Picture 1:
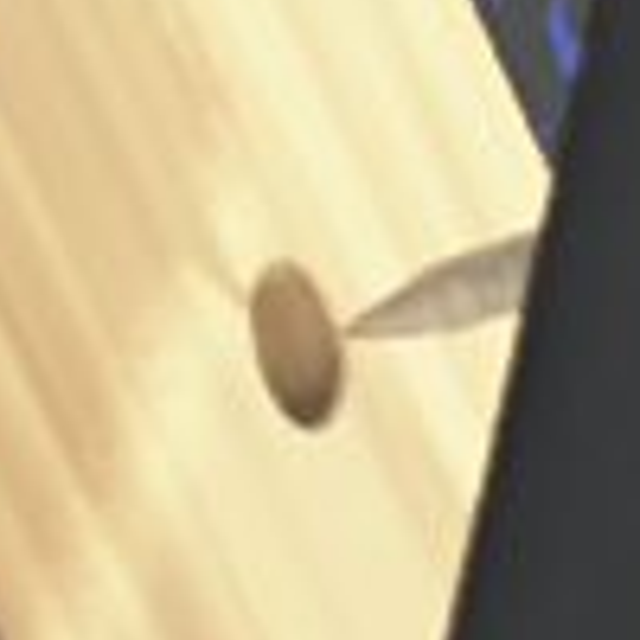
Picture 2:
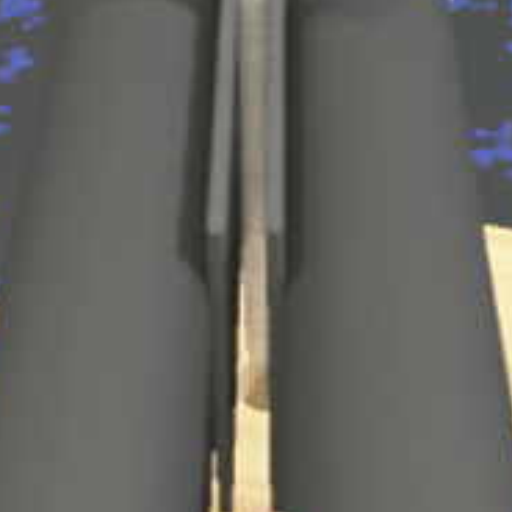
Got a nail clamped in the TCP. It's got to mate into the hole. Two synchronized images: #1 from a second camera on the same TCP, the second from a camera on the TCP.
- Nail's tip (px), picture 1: [341, 333]
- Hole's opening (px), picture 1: [300, 340]
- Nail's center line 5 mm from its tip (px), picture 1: [498, 279]
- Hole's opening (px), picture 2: [269, 380]
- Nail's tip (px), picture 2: [260, 374]
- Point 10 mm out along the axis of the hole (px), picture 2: [267, 279]
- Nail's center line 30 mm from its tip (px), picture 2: [254, 35]
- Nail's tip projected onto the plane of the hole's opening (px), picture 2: [260, 393]
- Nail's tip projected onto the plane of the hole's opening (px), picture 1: [281, 354]
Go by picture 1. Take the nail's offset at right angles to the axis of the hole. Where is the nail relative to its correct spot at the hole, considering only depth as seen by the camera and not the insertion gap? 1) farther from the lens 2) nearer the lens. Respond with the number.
2
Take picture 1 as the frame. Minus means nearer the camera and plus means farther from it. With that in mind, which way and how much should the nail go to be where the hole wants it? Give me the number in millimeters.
+1.2 mm
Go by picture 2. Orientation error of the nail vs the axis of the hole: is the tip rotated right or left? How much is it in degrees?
0 degrees
